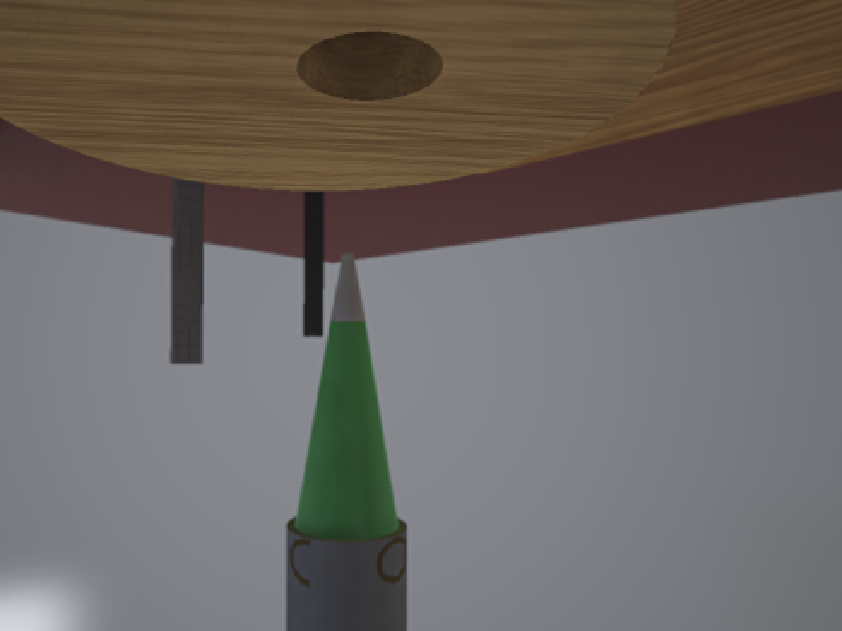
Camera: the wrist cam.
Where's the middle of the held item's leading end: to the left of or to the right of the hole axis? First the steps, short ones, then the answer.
Leading end at [348, 255], hole at [369, 70]
Gap along the axis ≈ 29.1 mm
Pushed straight in, it lands at [349, 71]
Its miss has a component of 20.2 px to the left
Scale that way ≈ 6.34 px/mm
Offset = 20.2 / 6.34 = 3.2 mm
So: Left
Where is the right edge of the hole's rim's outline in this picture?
[442, 69]
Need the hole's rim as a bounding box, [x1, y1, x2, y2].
[297, 31, 442, 100]
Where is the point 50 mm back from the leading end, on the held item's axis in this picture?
[346, 572]
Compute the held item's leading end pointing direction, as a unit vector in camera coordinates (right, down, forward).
[0.01, -1.00, 0.01]
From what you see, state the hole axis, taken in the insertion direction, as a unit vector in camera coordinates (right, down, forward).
[0.01, -1.00, 0.01]
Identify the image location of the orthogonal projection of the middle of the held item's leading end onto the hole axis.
[368, 254]
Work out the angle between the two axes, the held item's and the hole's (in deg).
0°
